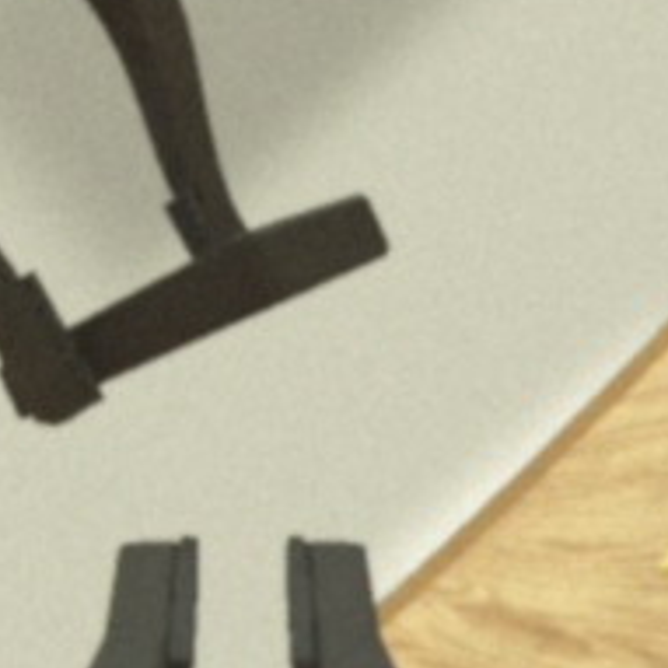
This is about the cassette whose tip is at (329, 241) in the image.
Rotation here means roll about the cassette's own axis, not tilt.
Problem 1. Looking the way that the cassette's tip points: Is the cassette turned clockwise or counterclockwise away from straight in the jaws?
Counterclockwise

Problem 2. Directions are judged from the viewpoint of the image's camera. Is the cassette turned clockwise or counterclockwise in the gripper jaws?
Clockwise
